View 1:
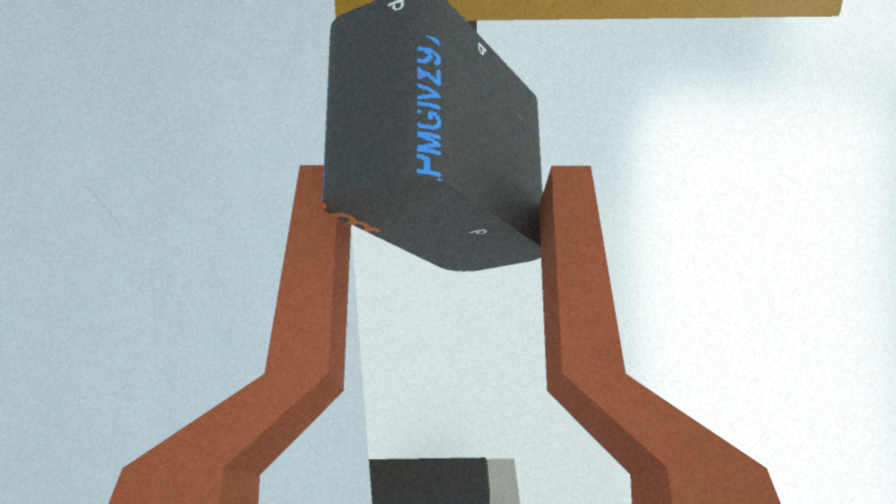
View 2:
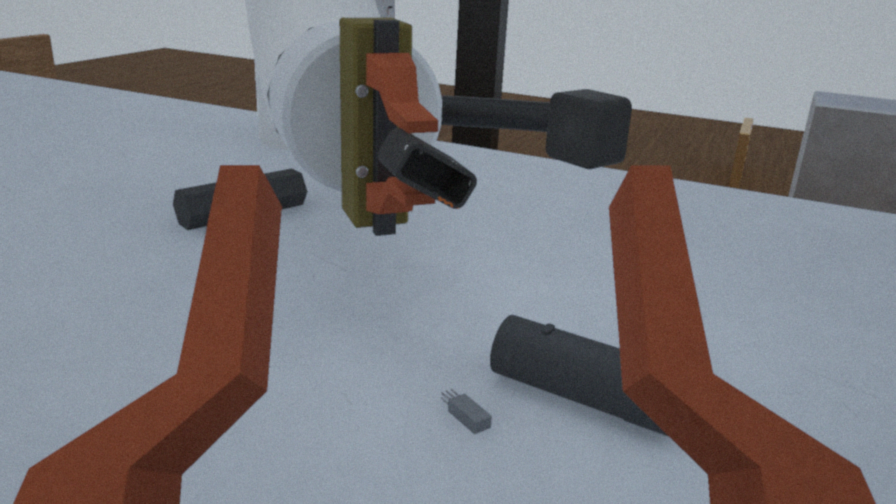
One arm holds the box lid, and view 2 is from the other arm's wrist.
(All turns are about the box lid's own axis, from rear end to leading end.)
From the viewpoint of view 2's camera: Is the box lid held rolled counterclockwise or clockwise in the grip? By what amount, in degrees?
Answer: 31° clockwise
